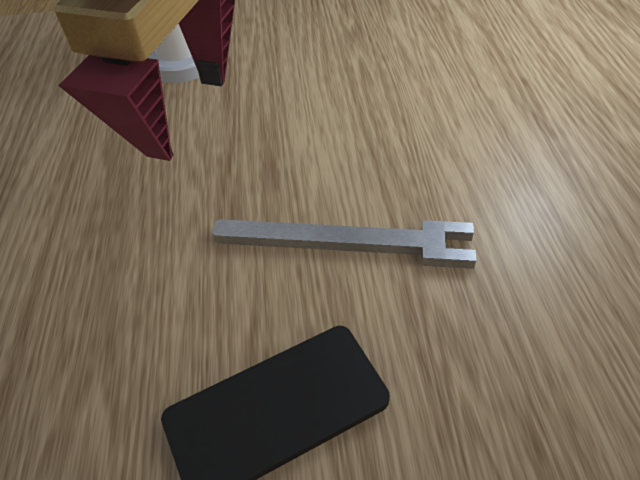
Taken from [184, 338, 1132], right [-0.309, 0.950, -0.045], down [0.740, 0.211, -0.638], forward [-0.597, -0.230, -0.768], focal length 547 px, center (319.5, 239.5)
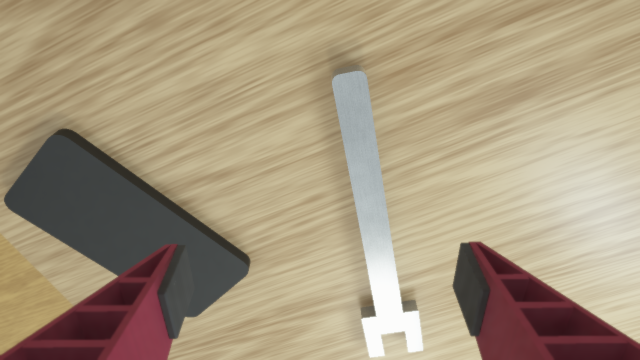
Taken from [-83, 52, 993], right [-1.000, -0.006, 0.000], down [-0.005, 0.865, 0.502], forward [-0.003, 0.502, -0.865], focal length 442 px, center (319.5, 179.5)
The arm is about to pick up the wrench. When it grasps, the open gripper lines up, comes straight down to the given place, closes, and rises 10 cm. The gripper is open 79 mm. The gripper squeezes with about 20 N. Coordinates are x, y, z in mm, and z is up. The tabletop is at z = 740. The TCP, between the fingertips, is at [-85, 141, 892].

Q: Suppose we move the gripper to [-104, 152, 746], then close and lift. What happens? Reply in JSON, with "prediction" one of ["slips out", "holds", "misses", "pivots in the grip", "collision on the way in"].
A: {"prediction": "pivots in the grip"}

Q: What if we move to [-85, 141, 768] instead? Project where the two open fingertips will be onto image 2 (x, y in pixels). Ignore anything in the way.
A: [248, 113] and [394, 111]

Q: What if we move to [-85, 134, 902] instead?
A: [178, 272] and [469, 270]

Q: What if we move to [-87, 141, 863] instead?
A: [218, 211] and [440, 209]

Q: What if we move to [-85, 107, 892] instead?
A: [172, 169] and [476, 166]

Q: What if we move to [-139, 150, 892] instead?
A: [368, 291] and [624, 289]

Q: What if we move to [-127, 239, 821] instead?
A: [325, 317] and [469, 316]

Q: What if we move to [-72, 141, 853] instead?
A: [184, 196] and [394, 194]
